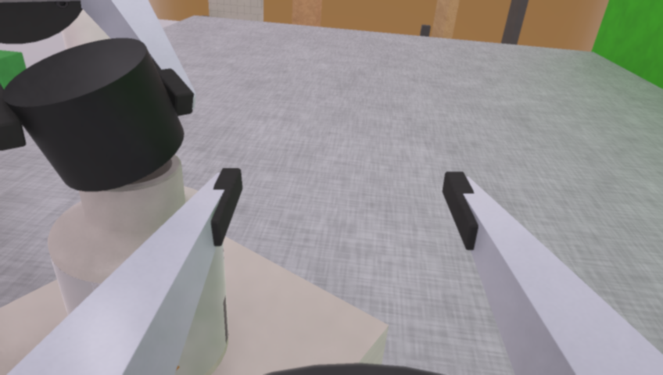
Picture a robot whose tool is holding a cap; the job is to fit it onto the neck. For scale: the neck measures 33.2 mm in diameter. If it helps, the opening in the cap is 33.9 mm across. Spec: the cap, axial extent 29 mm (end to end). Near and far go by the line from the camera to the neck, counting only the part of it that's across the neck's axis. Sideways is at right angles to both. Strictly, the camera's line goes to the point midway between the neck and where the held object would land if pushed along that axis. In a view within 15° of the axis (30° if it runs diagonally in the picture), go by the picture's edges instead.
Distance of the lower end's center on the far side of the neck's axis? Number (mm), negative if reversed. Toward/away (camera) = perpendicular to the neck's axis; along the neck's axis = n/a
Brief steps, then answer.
Lower end at (124, 151), neck at (130, 165)
Gap along the axis ≈ 8.7 mm
Pushed straight on, it lands at (128, 175)
Its miss has a component of 9.8 px toward the camera
Scale that way ≈ 1.34 px/mm
Offset = 9.8 / 1.34 = 7.3 mm
Final answer: -7.3
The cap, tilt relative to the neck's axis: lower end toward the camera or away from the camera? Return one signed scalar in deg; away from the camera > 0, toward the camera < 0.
6
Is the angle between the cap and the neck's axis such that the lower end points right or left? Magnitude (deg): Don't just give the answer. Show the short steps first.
Lower end at (124, 151)
20 mm back along its center line: (92, 96)
If it were straight, that would be at (114, 89)
The difference has a component of 22.1 px left
At about 3.81 px/mm, that's 22.1 / 3.81 = 5.8 mm
Its top leans asin(5.8 / 20) = 17° that way, so its lower end points right
Final answer: Right, 17°
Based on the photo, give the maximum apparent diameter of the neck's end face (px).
103 px
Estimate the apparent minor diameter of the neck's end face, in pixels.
41 px
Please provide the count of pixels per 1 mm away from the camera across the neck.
1.3
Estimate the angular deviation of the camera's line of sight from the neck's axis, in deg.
64°
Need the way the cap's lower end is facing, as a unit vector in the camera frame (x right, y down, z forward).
[0.16, 0.74, 0.65]
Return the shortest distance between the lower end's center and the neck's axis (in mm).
7.3 mm
